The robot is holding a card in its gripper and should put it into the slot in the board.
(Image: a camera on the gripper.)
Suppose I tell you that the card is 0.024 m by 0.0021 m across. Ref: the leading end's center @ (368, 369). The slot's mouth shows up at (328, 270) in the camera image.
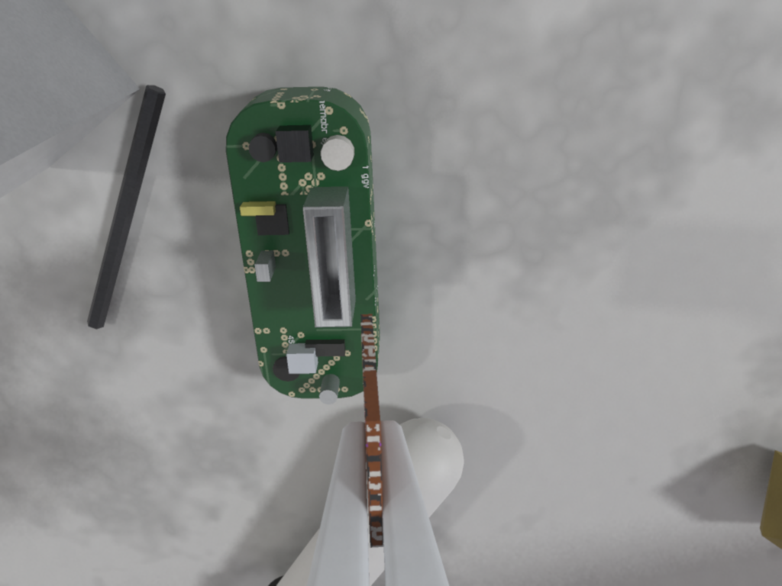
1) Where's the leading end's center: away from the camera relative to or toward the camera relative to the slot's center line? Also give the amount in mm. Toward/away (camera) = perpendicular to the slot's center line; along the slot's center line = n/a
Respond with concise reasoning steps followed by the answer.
Leading end at (368, 369), slot at (328, 270)
Gap along the axis ≈ 32.1 mm
Pushed straight in, it lands at (375, 290)
Its miss has a component of 11.7 px away from the camera
Scale that way ≈ 3.82 px/mm
Offset = 11.7 / 3.82 = 3.1 mm
Answer: Away, 3.1 mm
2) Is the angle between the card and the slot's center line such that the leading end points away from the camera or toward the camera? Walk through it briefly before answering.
If it were straight, the card would be seen about 35° from end-on
It's seen about 33° from end-on
Its back end leans 35 - 33 = 2° toward the camera, so its leading end points away from the camera
Answer: Away
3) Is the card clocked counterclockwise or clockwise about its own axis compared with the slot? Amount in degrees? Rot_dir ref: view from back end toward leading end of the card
Clockwise, 1°
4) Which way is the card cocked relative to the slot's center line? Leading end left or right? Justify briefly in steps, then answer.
Leading end at (368, 369)
30 mm back along its center line: (374, 479)
If it were straight, that would be at (357, 485)
The difference has a component of 15.2 px right
At about 6.7 px/mm, that's 15.2 / 6.7 = 2.3 mm
Its back end leans asin(2.3 / 30) = 4° that way, so its leading end points left
Answer: Left
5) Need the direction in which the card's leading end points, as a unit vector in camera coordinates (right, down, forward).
[-0.07, -0.44, 0.89]
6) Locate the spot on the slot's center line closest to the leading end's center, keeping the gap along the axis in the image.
(310, 346)
